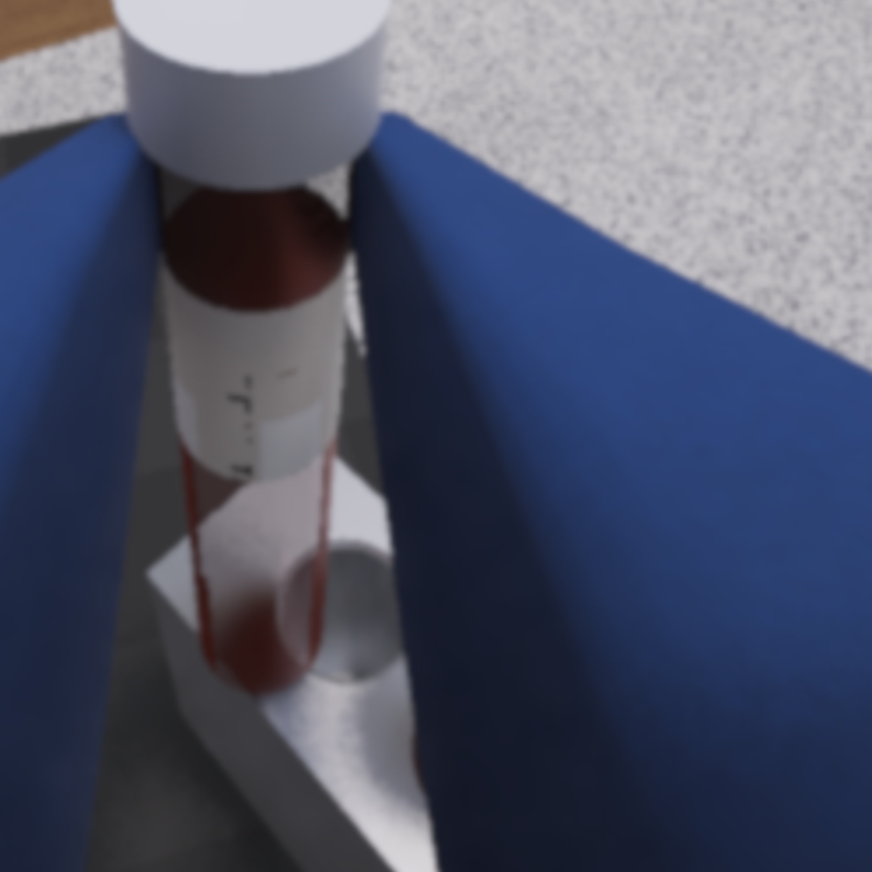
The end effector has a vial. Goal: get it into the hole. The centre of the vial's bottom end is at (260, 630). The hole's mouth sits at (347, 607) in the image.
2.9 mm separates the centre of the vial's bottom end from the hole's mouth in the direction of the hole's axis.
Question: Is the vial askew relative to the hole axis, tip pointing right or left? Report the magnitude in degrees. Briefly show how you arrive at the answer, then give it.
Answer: Tip at (260, 630)
50 mm back along its center line: (257, 415)
If it were straight, that would be at (238, 422)
The difference has a component of 19.6 px right
At about 9.44 px/mm, that's 19.6 / 9.44 = 2.1 mm
Its top leans asin(2.1 / 50) = 2° that way, so its tip points left
Final answer: left, 2 deg
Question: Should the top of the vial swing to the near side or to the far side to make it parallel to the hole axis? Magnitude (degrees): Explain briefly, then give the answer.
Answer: Tip at (260, 630)
50 mm back along its center line: (257, 415)
If it were straight, that would be at (238, 422)
The difference has a component of 6.5 px to the far side
At about 8.36 px/mm, that's 6.5 / 8.36 = 0.8 mm
Its top leans asin(0.8 / 50) = 1° that way, so its tip points to the near side
Final answer: near side, 1 deg
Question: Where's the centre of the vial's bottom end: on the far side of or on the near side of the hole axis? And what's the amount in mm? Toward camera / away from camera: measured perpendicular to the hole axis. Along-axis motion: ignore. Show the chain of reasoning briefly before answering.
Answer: Tip at (260, 630), hole at (347, 607)
Gap along the axis ≈ 2.9 mm
Pushed straight in, it lands at (261, 639)
Its miss has a component of 29.0 px to the near side
Scale that way ≈ 7.48 px/mm
Offset = 29.0 / 7.48 = 3.9 mm
Final answer: near side, 3.9 mm
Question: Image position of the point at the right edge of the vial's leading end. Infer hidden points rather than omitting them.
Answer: (316, 629)
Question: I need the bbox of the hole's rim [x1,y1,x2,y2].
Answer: [283, 545, 411, 677]
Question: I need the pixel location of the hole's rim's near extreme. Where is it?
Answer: (352, 677)
